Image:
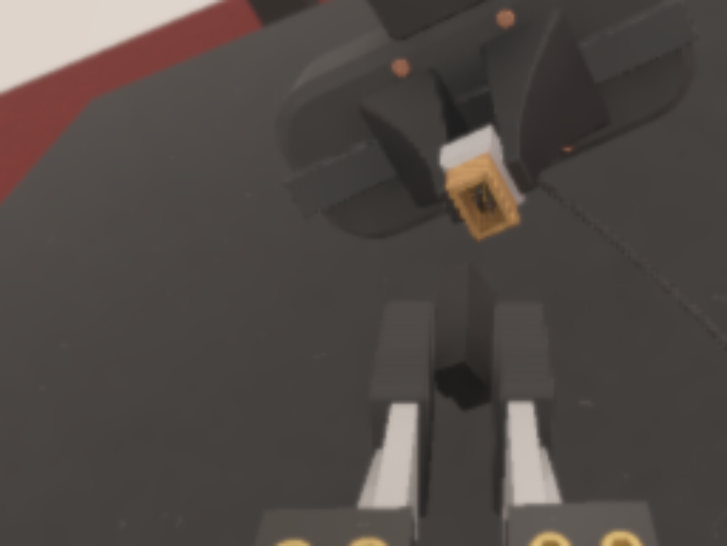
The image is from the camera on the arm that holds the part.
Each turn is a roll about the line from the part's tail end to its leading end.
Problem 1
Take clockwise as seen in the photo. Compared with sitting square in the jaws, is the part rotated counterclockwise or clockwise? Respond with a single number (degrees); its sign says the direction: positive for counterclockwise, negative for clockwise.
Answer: 30

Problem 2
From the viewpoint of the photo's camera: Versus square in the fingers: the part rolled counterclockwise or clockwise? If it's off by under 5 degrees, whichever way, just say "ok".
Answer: Counterclockwise

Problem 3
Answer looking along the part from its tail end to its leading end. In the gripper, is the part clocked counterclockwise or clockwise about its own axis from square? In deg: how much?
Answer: 30 degrees counterclockwise

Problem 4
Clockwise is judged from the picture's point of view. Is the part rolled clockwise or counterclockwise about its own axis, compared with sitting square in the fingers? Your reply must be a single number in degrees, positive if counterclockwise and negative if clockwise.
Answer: 30
